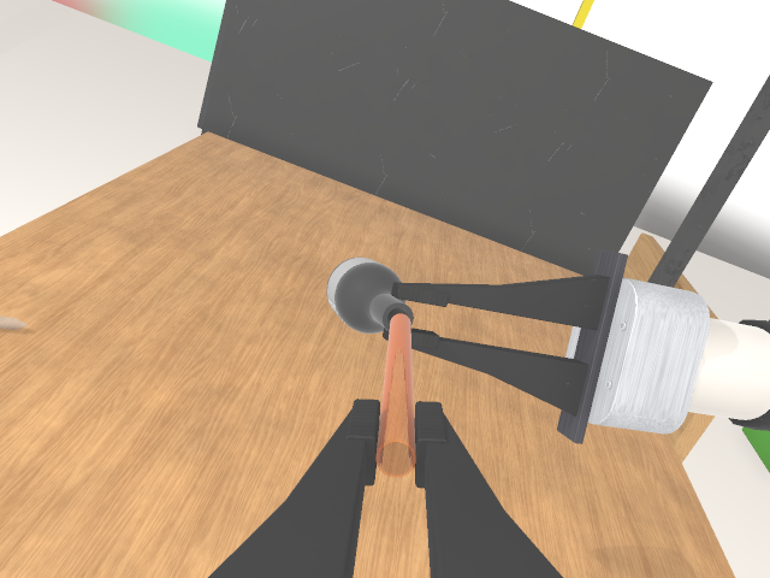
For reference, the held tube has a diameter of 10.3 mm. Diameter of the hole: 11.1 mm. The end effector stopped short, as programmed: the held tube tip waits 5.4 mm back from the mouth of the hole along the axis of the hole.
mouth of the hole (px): [398, 318]
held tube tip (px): [400, 323]
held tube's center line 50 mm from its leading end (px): [399, 349]
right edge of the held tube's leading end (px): [410, 323]
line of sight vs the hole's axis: 18 deg
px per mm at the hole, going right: 1.9
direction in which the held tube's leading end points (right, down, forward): [0.03, -0.16, 0.99]
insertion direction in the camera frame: [-0.23, -0.14, 0.96]
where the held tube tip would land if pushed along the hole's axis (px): [397, 321]
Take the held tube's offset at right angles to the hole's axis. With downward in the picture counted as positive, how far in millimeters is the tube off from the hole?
+1.6 mm
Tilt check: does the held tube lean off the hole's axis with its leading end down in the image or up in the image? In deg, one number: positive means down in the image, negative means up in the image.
-1
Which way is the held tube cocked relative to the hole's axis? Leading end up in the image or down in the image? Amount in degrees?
up, 1 deg
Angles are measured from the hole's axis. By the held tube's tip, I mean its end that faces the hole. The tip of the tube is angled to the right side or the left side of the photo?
It is angled to the right side.
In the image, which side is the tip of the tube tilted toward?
Right
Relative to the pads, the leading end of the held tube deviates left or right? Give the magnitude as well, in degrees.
0 deg
